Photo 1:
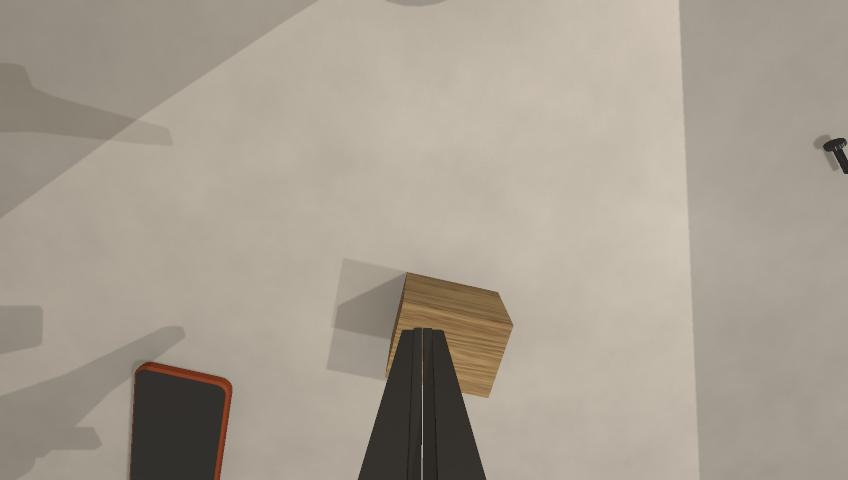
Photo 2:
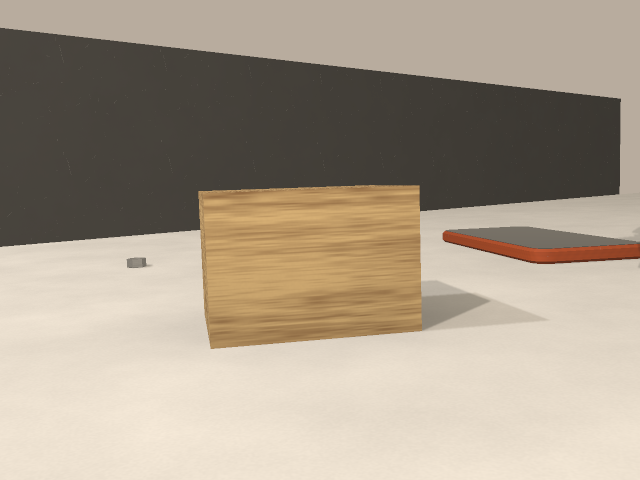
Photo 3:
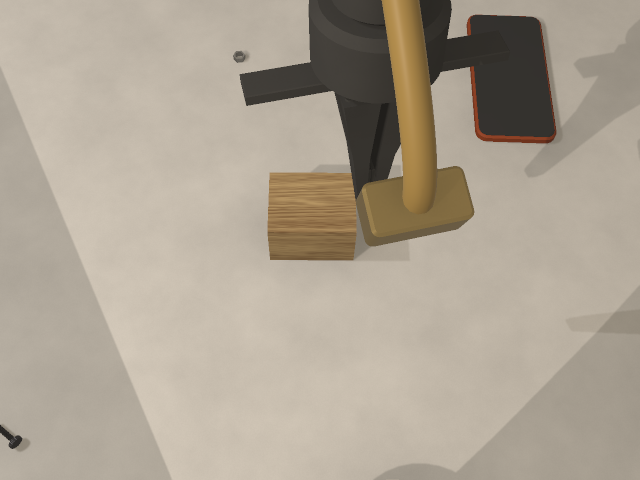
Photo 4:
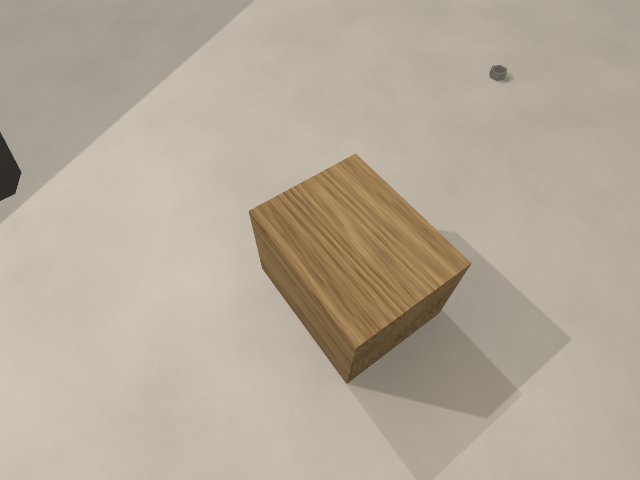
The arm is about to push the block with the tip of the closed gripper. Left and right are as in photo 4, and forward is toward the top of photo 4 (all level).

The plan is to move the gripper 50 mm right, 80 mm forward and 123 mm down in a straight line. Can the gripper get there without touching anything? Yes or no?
No
